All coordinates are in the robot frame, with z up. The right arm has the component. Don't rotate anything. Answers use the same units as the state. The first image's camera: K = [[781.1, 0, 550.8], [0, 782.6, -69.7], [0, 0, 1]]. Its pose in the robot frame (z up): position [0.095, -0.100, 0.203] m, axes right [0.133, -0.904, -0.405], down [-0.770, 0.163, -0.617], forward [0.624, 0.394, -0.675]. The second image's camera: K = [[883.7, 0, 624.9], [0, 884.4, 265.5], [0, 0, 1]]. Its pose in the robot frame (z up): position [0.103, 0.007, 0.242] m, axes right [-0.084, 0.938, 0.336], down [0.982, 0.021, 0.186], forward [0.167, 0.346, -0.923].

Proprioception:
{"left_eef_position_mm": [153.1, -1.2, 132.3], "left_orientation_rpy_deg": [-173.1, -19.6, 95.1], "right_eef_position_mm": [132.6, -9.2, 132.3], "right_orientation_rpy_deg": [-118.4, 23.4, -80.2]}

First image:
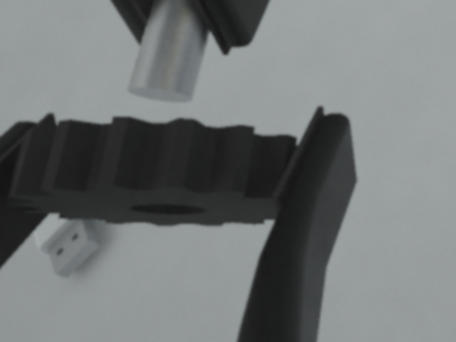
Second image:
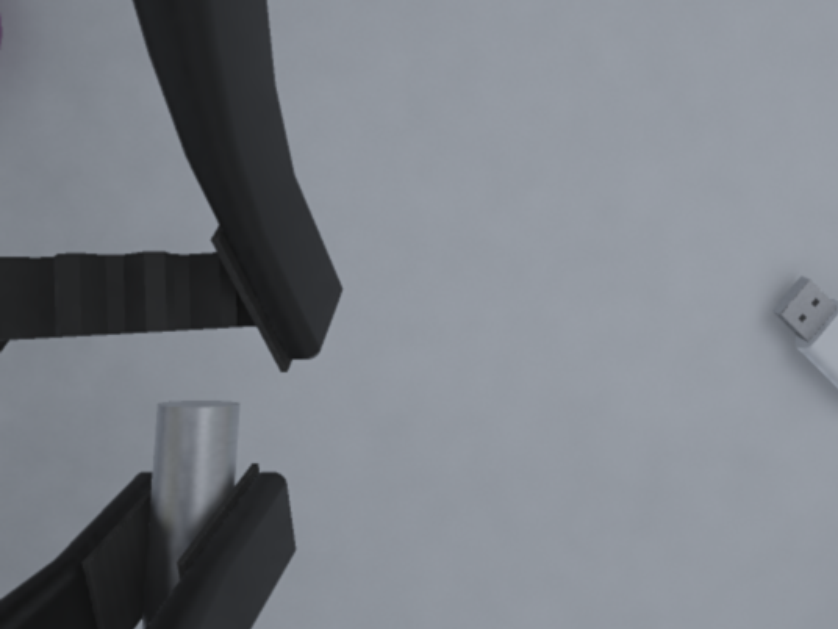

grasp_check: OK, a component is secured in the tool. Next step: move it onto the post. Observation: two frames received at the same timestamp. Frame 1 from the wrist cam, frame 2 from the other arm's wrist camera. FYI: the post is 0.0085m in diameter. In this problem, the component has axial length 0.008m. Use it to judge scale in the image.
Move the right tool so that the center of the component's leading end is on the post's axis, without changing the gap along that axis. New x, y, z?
[133.0, -1.5, 131.7]
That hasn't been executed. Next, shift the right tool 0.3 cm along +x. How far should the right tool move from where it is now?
[3.0, 0.0, 0.0]
